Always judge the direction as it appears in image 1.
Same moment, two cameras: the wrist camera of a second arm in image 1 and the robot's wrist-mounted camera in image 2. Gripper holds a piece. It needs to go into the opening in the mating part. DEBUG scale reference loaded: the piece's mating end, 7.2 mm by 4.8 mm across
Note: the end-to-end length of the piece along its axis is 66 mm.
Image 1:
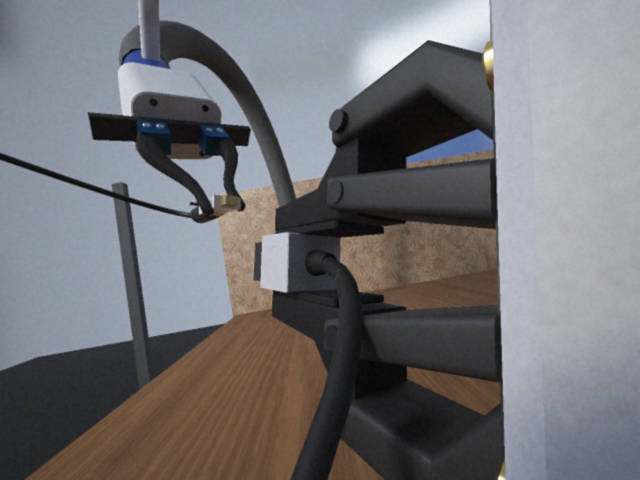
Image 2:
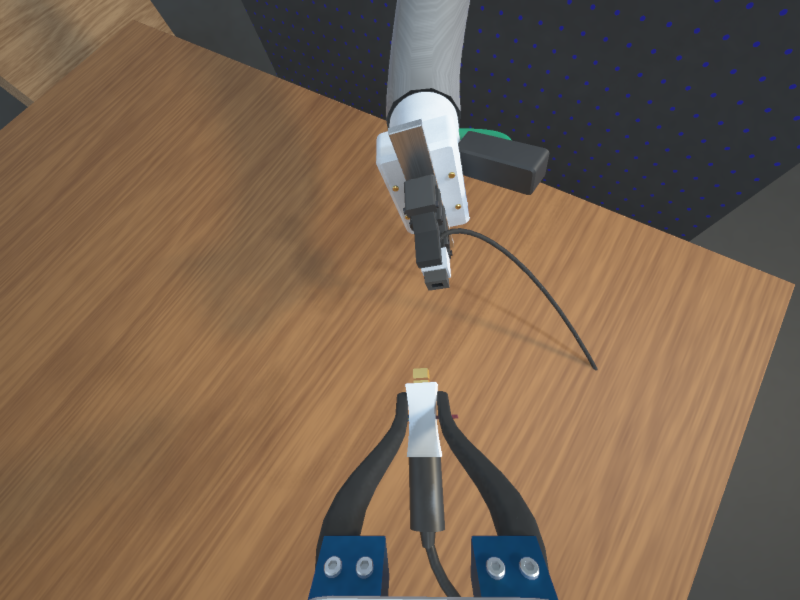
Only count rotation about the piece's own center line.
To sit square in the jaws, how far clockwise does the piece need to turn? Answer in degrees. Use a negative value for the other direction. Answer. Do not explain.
-11
